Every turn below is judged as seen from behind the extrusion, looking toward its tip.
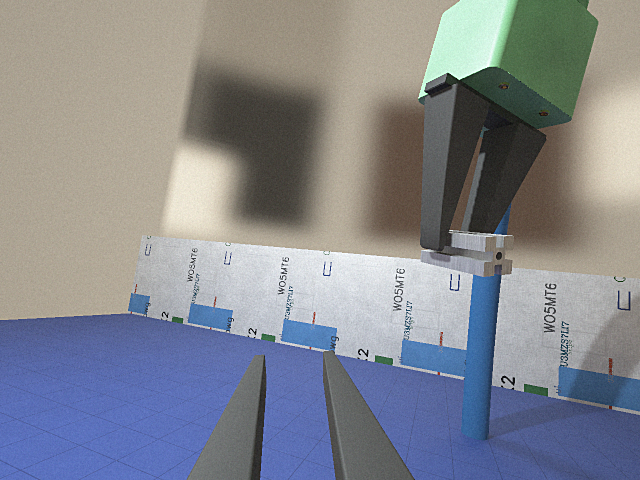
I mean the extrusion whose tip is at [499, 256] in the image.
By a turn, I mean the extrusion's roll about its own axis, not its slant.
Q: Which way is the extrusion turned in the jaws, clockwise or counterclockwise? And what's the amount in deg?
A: 17 degrees clockwise

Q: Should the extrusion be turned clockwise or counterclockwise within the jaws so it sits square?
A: Counterclockwise
